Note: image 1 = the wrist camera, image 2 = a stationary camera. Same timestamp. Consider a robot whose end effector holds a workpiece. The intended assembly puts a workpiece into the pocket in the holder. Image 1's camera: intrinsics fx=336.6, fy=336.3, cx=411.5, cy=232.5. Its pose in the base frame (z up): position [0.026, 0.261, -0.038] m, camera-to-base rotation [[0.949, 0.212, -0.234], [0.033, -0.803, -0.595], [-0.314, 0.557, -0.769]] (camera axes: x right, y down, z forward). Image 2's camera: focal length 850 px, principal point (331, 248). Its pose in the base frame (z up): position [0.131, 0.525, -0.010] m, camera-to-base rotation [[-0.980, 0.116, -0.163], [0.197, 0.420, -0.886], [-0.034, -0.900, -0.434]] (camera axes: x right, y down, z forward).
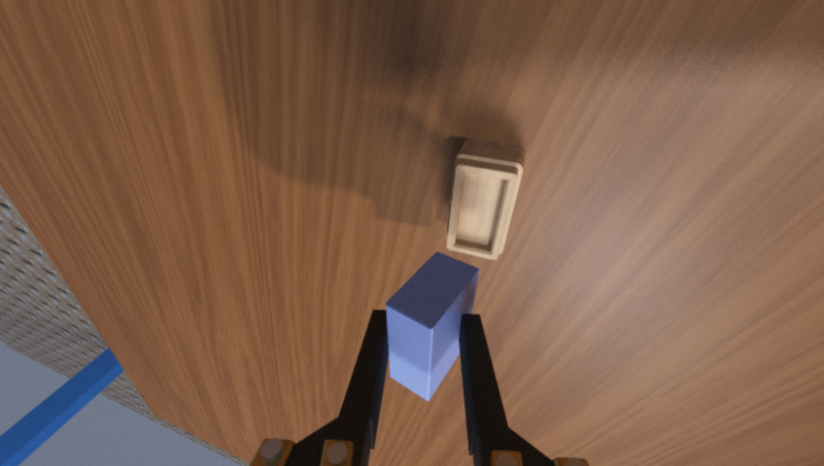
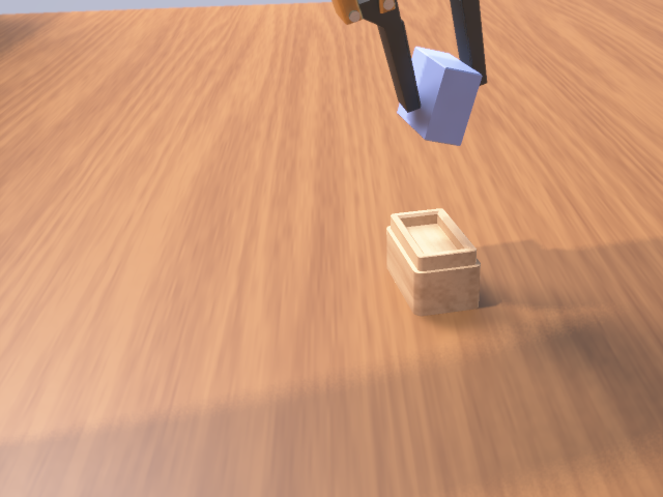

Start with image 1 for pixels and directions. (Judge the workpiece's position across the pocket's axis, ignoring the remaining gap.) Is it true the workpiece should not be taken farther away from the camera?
Yes

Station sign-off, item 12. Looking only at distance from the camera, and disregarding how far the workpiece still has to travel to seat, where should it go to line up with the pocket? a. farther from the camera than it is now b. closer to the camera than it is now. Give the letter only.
b
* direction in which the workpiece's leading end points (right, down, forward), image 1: [0.56, -0.48, 0.68]
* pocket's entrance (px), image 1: (477, 215)
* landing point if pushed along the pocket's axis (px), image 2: (425, 222)
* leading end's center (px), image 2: (427, 129)
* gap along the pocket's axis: 47.5 mm
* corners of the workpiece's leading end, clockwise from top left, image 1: (439, 252), (478, 268), (467, 337), (434, 320)
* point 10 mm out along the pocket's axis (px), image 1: (474, 226)

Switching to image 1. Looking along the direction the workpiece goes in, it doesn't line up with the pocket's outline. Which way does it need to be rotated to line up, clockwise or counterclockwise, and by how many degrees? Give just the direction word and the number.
clockwise 2

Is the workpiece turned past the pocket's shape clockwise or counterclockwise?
counterclockwise
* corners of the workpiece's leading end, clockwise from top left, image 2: (398, 114), (429, 120), (458, 146), (425, 140)
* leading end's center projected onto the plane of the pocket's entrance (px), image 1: (473, 233)
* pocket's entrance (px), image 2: (431, 231)
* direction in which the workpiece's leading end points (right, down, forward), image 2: [-0.23, 0.90, 0.38]
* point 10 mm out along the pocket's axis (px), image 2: (432, 212)
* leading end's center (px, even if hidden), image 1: (454, 297)
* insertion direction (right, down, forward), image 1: [0.31, -0.56, 0.77]

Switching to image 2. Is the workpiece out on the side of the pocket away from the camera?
Yes

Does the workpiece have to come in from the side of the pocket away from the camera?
Yes
